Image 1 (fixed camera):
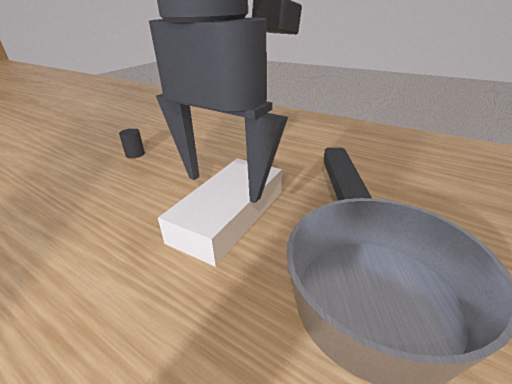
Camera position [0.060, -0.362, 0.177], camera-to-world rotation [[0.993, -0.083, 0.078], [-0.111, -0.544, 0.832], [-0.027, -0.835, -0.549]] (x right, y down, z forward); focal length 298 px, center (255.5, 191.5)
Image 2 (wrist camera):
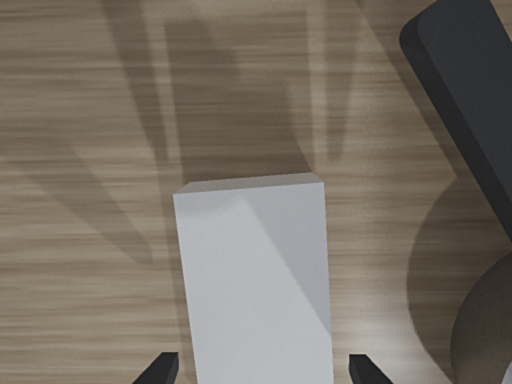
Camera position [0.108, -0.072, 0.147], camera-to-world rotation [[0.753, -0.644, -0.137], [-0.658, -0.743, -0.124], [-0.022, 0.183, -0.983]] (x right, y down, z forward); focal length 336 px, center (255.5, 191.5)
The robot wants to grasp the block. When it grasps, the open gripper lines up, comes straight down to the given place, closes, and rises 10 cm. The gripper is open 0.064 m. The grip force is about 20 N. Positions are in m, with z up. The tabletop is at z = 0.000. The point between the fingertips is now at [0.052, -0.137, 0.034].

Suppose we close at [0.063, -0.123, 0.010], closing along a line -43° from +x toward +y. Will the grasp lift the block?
Yes
